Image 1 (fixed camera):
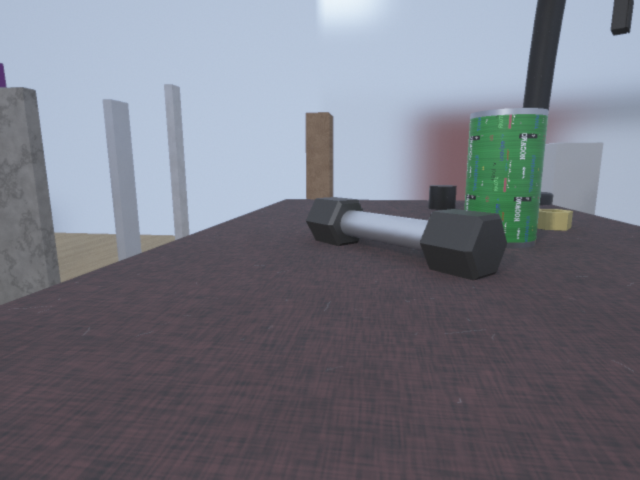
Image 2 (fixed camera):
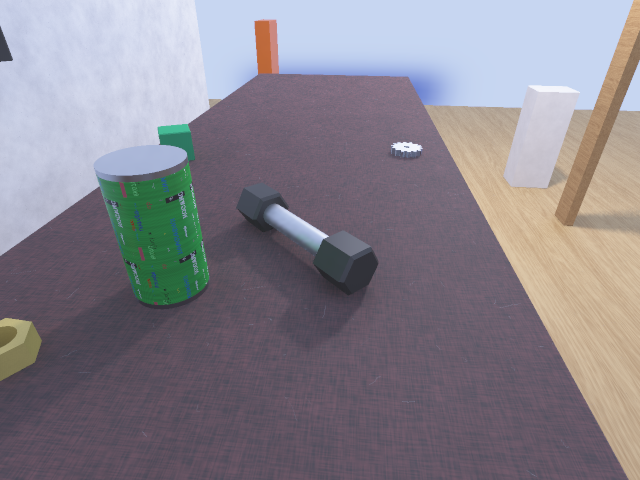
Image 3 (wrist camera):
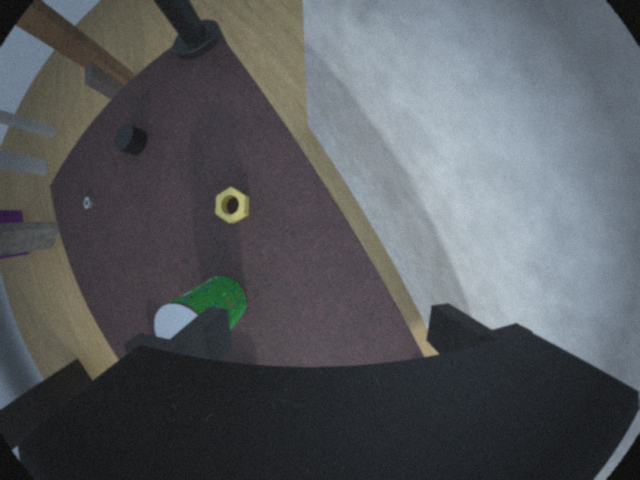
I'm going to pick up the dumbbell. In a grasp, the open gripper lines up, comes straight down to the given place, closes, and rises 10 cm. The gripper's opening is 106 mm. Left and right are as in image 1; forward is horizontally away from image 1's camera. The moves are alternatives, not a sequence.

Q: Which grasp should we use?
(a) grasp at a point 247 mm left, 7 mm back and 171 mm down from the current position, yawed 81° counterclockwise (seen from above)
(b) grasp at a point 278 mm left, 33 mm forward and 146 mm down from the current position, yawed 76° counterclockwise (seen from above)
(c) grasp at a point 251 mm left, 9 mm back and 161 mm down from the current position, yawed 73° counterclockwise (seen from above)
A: (a)
